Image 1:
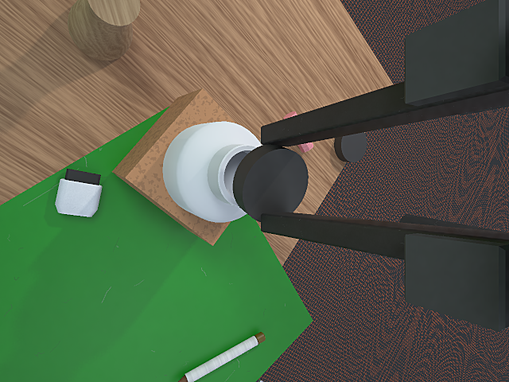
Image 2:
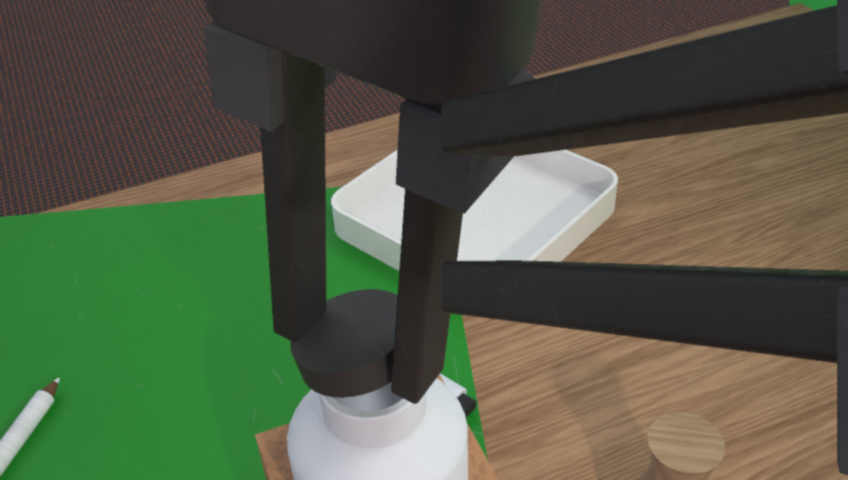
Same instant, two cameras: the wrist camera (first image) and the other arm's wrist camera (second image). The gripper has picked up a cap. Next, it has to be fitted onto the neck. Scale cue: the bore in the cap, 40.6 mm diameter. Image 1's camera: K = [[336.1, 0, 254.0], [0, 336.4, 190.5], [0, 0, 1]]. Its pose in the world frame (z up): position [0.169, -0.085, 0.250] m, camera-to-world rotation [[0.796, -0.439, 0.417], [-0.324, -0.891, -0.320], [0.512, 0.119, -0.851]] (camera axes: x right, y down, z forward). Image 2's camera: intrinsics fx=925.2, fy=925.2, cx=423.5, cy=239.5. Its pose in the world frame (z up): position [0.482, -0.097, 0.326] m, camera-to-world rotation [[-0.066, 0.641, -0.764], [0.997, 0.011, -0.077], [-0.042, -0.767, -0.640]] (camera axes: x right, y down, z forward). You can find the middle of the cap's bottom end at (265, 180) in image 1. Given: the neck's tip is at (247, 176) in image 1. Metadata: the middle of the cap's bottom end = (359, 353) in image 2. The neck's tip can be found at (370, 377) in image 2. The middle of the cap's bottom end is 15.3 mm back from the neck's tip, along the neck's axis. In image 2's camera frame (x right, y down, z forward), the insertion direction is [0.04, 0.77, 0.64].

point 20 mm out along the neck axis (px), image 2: (366, 338)
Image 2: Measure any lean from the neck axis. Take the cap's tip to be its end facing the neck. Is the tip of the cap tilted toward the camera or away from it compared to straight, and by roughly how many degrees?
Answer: Toward the camera, 7°
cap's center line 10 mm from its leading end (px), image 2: (351, 332)
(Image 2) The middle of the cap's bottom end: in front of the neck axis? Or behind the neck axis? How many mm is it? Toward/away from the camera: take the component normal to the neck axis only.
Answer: 2.3 mm in front
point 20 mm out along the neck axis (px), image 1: (265, 179)
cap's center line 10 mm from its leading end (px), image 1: (275, 186)
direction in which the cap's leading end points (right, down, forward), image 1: [-0.50, -0.34, 0.80]
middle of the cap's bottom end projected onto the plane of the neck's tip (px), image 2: (363, 382)
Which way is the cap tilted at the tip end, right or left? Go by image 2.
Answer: Right
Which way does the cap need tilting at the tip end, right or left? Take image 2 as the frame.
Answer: Left
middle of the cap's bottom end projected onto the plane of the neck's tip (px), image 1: (252, 178)
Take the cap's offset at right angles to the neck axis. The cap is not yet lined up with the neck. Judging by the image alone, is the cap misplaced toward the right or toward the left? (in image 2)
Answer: Toward the left
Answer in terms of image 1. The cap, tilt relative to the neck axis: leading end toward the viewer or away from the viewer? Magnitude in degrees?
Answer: 3° toward
